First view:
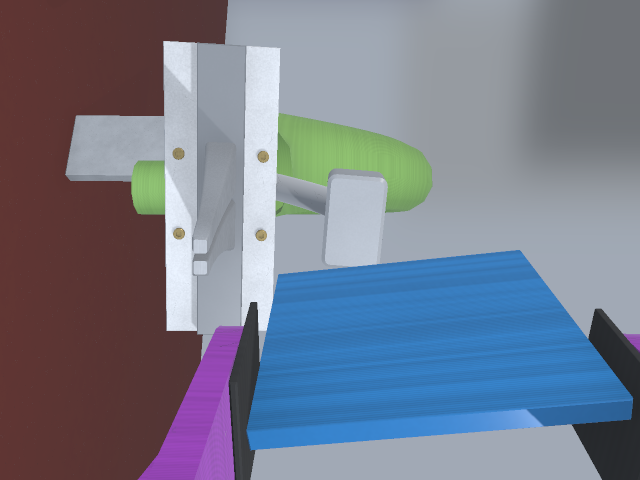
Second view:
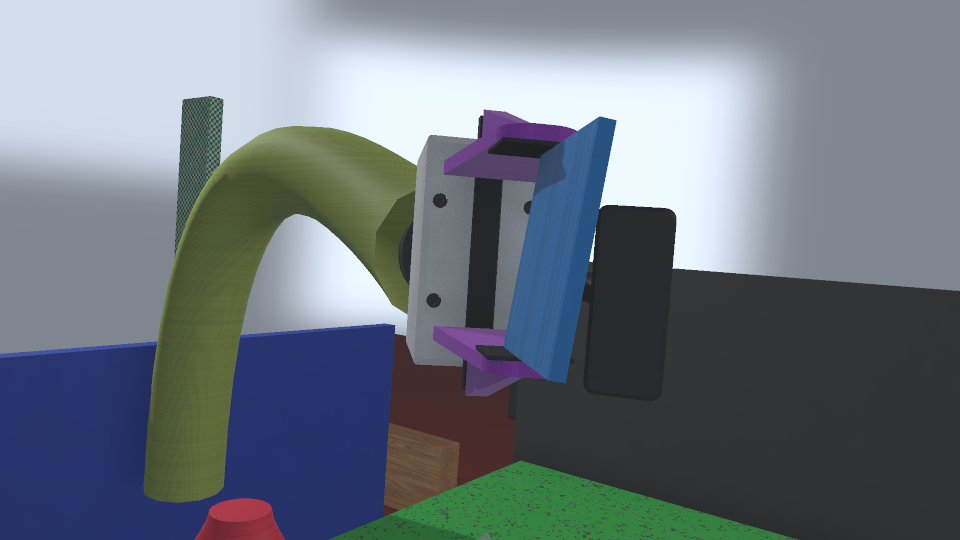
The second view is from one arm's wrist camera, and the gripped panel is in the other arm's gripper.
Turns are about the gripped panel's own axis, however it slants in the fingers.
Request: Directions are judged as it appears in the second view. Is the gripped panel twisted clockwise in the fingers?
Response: Yes
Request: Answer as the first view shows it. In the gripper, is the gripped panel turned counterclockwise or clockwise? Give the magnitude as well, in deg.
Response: Counterclockwise, 7°
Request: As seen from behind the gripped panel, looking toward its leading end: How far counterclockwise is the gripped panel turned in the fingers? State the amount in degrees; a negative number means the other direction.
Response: +7
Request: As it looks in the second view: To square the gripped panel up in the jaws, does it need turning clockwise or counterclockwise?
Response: Counterclockwise
